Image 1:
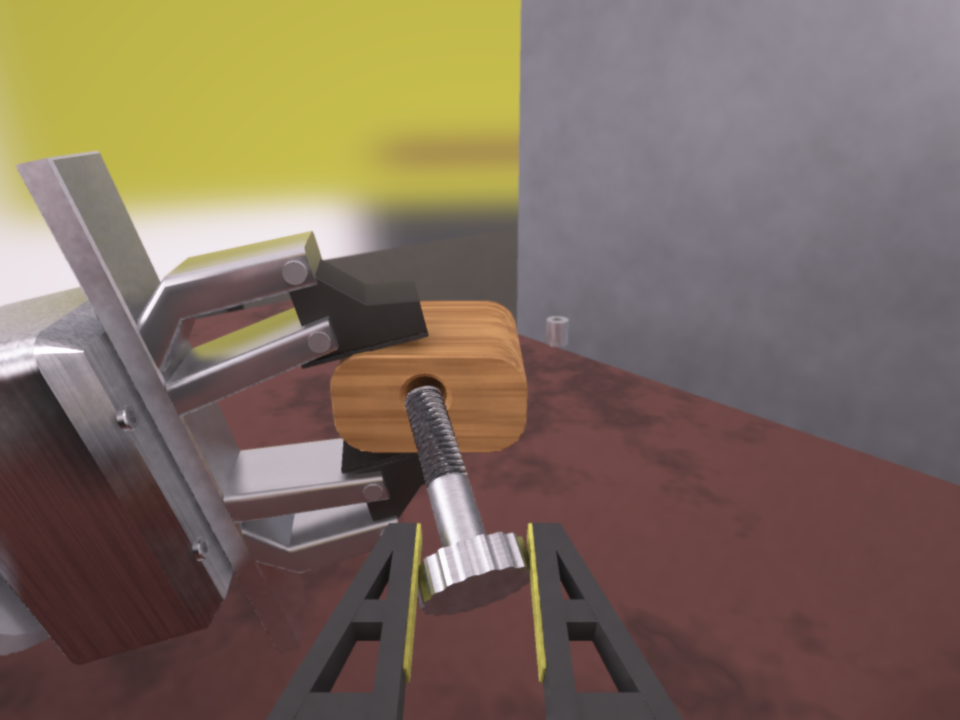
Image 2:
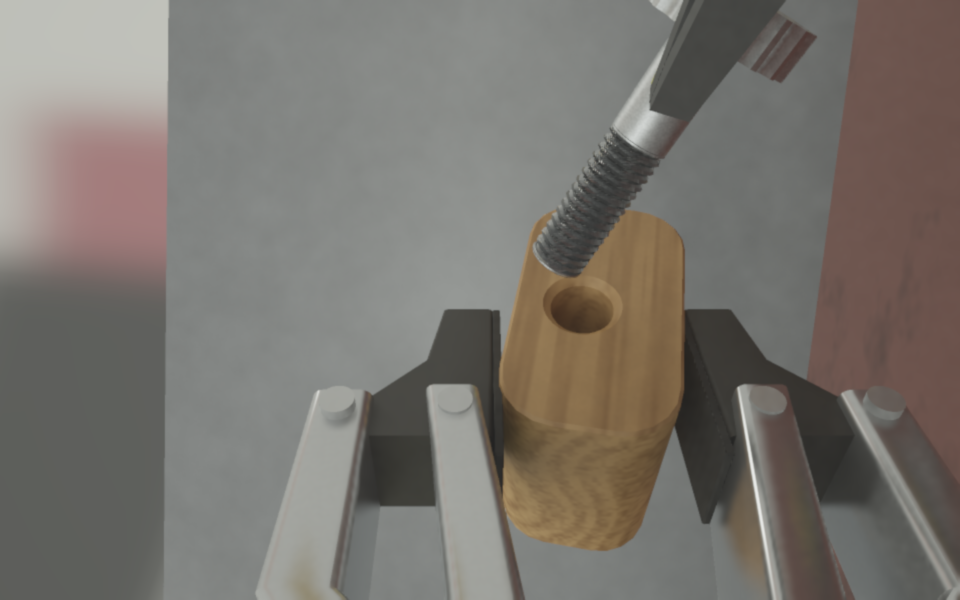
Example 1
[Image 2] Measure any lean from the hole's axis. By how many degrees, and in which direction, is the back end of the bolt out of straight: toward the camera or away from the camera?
17°, away from the camera
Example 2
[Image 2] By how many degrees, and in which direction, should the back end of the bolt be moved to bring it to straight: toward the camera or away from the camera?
17°, toward the camera
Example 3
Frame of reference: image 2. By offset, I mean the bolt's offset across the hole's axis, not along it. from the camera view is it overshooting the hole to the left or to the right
to the left
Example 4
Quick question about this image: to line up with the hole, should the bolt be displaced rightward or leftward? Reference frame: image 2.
It should be displaced rightward.
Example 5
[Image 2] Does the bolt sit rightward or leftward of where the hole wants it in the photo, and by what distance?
Leftward, 4.3 mm
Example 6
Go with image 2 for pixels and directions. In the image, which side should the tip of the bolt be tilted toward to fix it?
Right
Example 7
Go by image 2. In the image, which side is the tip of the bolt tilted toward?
Left
